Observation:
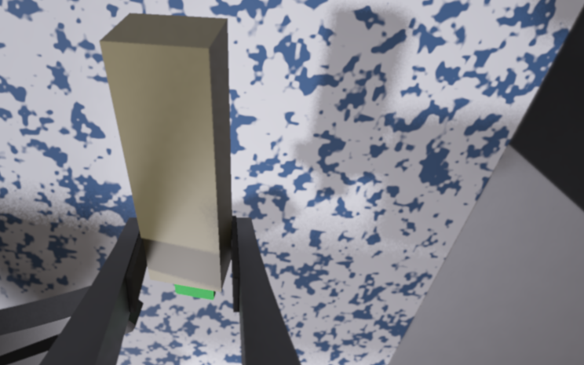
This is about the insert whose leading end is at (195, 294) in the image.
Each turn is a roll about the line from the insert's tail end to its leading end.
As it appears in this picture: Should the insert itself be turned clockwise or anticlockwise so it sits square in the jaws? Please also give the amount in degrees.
13.6° anticlockwise
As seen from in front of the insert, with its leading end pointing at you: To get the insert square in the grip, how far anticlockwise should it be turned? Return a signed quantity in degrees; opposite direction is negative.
-13.6
